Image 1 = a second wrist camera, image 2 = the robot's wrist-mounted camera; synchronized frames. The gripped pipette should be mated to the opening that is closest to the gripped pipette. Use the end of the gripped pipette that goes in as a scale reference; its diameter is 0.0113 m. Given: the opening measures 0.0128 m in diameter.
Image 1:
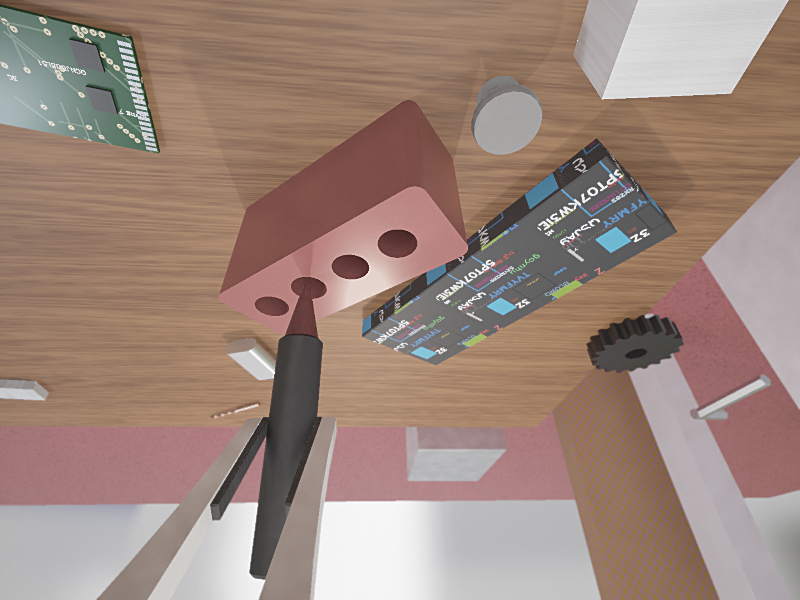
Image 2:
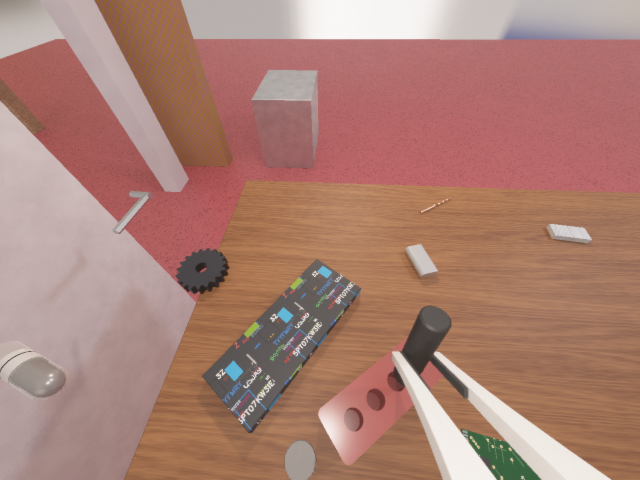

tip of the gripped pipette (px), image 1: [307, 284]
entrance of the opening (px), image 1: [308, 288]
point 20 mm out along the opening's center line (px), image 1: [302, 335]
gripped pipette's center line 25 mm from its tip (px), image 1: [300, 353]
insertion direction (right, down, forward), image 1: [-0.02, -0.80, 0.60]
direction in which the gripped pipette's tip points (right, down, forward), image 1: [-0.01, -0.90, 0.43]
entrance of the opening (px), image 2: [396, 381]
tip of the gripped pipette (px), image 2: [397, 387]
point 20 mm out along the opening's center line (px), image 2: [403, 375]
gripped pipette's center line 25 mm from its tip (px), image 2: [406, 371]
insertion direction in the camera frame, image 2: [0.01, 0.62, 0.78]
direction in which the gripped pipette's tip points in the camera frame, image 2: [0.00, 0.77, 0.64]
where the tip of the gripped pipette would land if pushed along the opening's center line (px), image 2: [397, 387]
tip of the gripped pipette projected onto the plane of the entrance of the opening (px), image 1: [307, 281]
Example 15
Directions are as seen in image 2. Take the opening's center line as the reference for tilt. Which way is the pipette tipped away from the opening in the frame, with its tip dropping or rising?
dropping
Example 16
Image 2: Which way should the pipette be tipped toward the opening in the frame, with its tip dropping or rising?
rising
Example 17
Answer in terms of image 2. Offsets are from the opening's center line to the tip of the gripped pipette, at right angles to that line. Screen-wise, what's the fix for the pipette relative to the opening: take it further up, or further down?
Take it further up on the screen.
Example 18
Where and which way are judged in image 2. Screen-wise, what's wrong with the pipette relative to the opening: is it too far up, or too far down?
It's too far down on the screen.
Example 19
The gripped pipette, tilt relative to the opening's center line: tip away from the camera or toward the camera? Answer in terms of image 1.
toward
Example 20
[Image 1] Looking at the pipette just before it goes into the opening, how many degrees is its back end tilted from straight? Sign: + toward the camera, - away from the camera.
-12°
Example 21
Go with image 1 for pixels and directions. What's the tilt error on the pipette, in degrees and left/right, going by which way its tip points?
2° left
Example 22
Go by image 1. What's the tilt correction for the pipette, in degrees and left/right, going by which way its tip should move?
2° right
